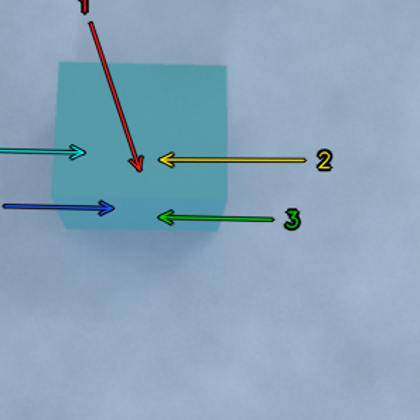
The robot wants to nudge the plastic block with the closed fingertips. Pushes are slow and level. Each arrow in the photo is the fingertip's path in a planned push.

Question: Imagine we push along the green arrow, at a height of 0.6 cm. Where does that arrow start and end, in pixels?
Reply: From (272, 219) to (160, 217)

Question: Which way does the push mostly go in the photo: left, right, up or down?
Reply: left

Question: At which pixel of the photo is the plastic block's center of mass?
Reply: (142, 150)

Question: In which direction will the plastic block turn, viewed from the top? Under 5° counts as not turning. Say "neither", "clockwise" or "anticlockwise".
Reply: clockwise
